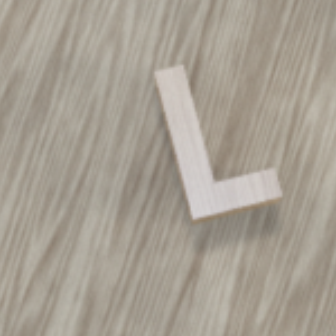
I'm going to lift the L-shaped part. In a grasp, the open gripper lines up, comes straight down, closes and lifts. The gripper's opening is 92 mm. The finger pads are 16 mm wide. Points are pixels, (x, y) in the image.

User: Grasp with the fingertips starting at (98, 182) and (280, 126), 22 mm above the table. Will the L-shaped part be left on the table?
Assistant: No
